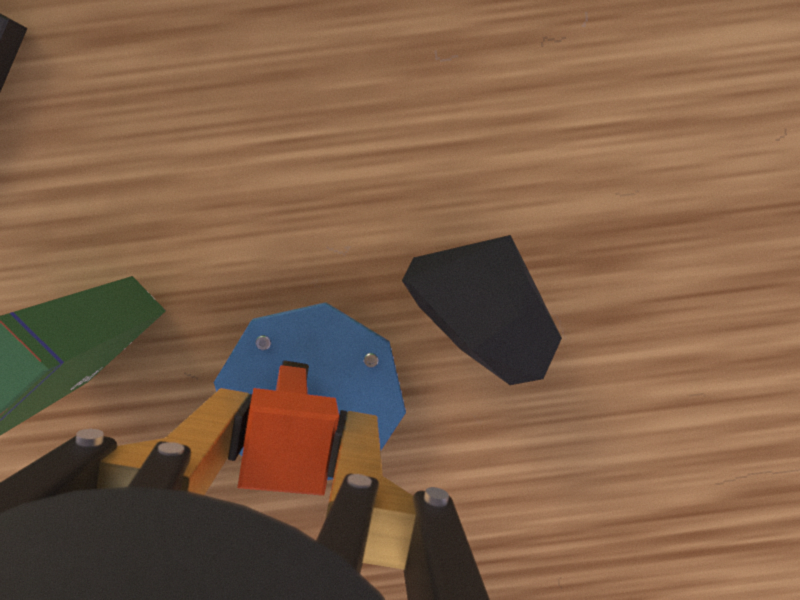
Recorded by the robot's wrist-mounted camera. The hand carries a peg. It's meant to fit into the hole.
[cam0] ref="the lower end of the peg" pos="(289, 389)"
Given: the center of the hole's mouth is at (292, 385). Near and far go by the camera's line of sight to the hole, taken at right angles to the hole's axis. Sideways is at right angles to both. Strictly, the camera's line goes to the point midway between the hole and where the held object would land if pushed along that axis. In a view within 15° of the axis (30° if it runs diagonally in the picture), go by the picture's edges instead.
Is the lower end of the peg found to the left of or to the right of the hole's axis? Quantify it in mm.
left, 0.2 mm
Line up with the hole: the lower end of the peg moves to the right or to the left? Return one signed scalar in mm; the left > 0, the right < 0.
-0.2
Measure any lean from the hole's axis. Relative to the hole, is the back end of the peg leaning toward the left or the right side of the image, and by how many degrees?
Toward the right side, 9 degrees
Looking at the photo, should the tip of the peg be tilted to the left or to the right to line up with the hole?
To the right.
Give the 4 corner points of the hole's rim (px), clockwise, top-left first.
(282, 359), (309, 364), (302, 410), (275, 406)
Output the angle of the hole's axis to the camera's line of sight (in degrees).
20 deg
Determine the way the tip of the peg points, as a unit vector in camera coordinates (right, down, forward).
[-0.18, -0.19, 0.97]
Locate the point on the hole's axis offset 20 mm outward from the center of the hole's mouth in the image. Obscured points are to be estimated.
(280, 407)
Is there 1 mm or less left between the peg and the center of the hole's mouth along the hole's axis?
no
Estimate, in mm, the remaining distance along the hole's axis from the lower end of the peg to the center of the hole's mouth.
5.1 mm
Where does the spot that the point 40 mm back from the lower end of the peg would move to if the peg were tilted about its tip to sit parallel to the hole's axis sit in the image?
(261, 442)
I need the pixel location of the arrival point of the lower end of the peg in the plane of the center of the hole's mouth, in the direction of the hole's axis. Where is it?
(292, 384)
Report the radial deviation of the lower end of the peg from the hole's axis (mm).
0.2 mm
